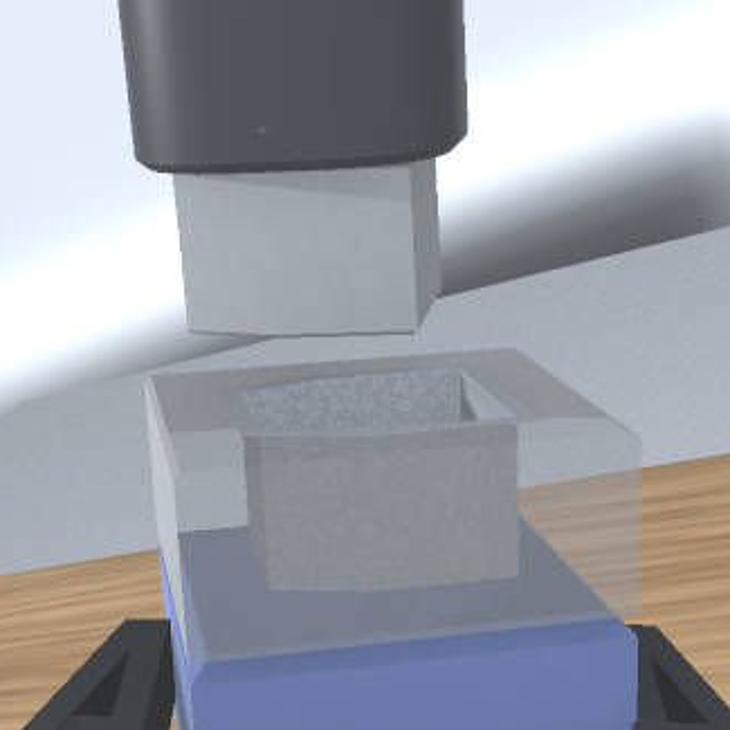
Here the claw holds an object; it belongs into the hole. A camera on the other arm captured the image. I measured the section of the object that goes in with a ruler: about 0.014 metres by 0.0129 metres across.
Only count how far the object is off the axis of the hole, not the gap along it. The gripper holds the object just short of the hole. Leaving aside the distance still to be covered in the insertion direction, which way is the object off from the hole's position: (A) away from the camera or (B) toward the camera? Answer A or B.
A

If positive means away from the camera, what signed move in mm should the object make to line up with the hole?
-3.8 mm

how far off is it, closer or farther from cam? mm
farther, 3.8 mm

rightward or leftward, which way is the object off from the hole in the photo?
leftward

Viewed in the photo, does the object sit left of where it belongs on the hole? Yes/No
Yes

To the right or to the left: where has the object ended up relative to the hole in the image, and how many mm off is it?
To the left, 2.9 mm
